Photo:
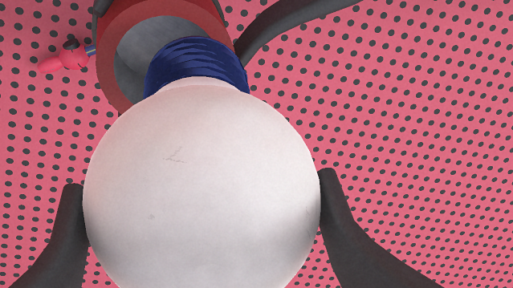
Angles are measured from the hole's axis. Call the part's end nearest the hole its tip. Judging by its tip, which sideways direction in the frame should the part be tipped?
Left

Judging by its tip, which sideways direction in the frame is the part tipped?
Right

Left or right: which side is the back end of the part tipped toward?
Left

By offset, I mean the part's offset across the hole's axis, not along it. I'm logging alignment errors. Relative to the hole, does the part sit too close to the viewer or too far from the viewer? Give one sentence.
It sits too far from the viewer.

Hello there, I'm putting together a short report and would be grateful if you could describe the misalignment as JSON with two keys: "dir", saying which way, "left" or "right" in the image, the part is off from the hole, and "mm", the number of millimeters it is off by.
{"dir": "right", "mm": 6}
